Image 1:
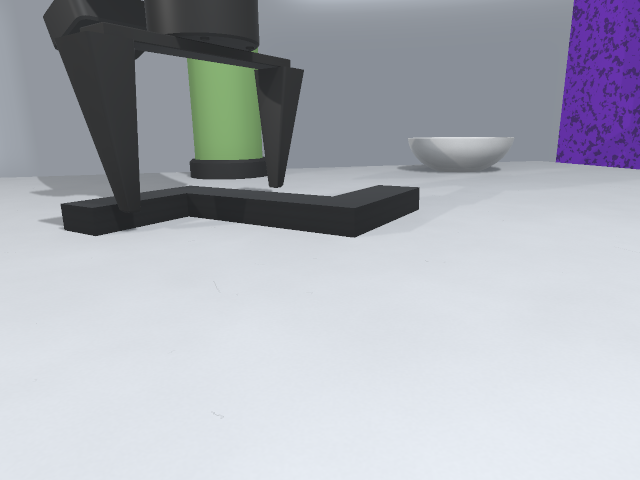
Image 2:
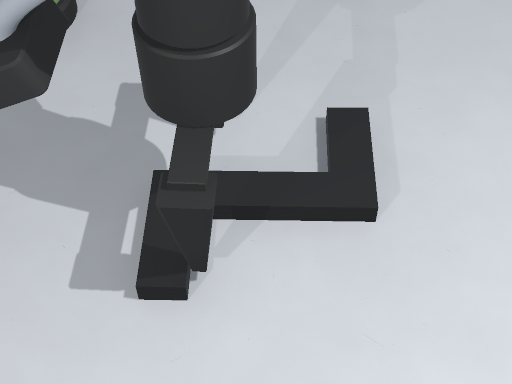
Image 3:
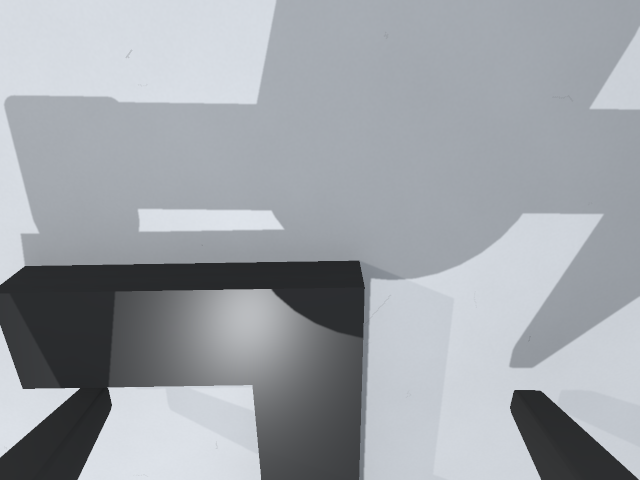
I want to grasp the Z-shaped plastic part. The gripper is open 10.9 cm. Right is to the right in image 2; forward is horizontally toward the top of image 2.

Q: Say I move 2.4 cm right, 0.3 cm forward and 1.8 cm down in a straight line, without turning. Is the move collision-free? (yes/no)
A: no
